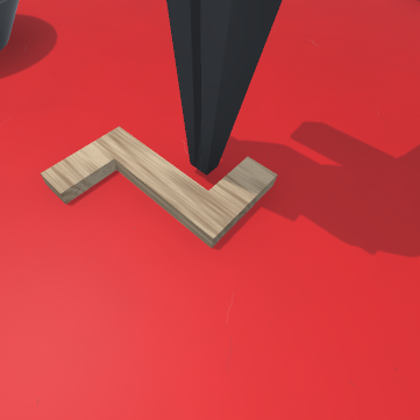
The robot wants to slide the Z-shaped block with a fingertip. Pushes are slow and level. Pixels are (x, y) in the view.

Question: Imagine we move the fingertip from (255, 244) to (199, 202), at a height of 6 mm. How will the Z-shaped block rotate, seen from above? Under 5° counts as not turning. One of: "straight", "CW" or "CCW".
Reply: straight
